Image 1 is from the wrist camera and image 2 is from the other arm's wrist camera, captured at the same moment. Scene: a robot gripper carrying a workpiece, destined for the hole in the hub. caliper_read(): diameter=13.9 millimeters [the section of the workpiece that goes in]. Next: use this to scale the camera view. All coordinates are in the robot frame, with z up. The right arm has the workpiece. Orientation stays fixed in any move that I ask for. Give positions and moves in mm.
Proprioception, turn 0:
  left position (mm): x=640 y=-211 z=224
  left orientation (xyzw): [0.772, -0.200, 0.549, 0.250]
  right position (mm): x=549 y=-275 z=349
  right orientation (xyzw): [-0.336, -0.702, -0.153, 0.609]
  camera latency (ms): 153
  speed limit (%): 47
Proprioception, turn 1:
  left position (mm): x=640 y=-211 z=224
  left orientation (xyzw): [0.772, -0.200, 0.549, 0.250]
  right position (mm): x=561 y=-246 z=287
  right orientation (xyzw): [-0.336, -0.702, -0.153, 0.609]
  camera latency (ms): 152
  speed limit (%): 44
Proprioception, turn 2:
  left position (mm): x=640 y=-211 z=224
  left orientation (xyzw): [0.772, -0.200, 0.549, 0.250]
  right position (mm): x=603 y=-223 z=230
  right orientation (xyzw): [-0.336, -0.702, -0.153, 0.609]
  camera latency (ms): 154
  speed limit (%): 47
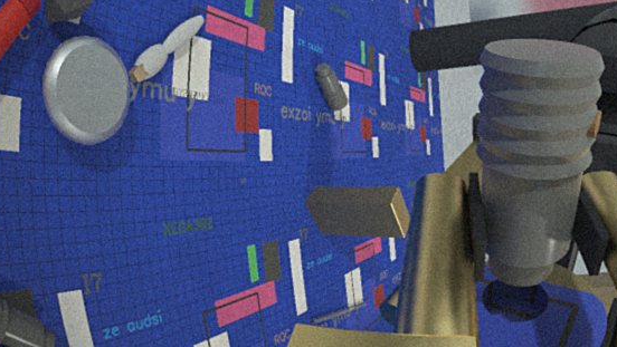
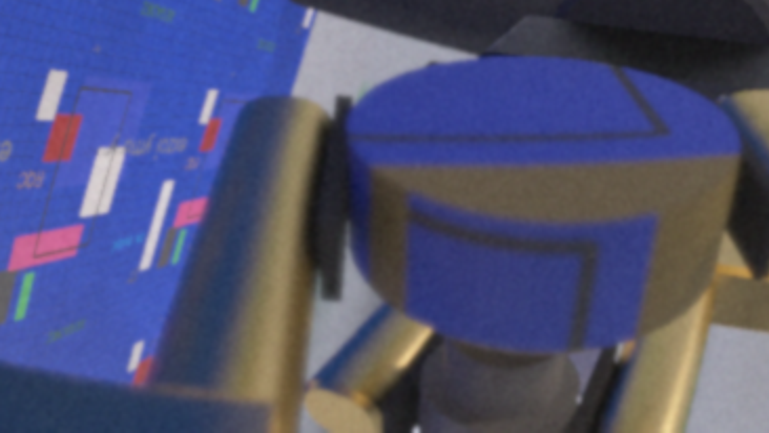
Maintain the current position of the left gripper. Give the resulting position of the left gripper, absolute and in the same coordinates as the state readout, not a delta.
x=640 y=-211 z=224
